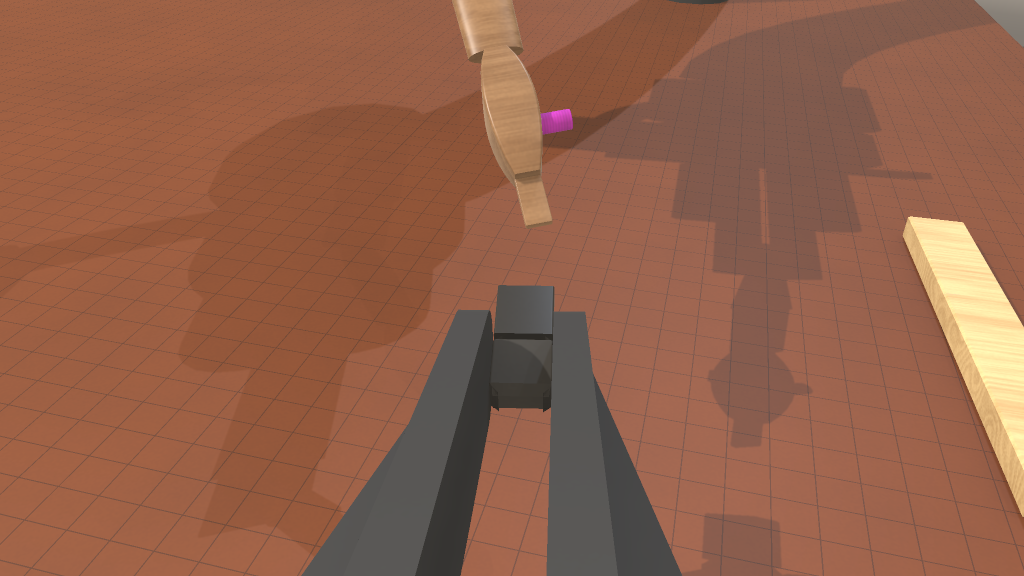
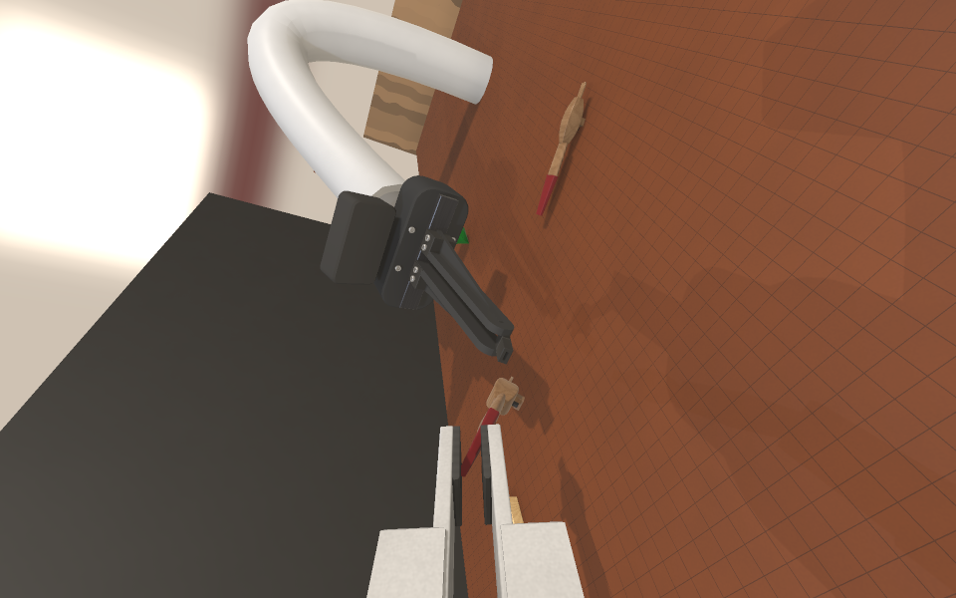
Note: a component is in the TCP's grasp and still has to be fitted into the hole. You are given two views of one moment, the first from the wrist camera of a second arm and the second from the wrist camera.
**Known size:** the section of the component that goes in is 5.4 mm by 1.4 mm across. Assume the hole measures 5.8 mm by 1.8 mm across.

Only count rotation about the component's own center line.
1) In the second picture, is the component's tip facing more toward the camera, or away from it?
Away
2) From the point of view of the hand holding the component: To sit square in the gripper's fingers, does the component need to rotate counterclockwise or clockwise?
Counterclockwise
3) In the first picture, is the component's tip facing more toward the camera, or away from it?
Toward
